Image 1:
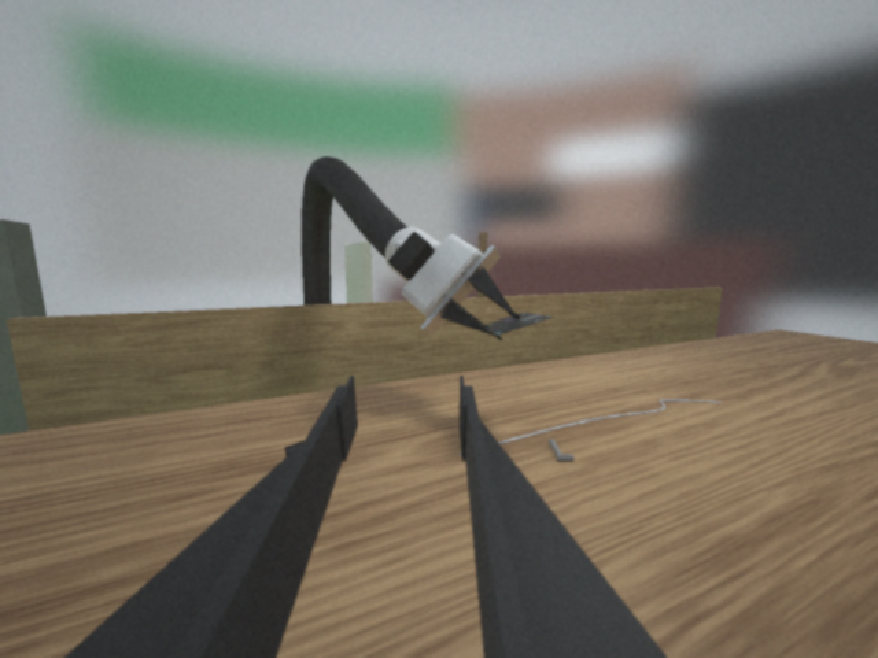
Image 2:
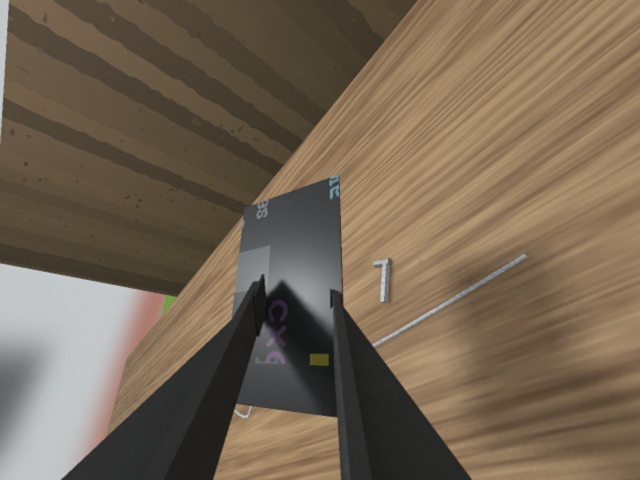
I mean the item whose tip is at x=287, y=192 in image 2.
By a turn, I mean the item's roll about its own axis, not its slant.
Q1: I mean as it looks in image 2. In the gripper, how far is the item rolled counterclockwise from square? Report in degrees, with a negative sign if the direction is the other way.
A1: 32

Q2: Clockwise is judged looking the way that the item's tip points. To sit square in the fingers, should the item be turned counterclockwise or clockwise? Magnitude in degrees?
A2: 32° clockwise

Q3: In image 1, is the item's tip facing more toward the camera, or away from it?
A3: Toward
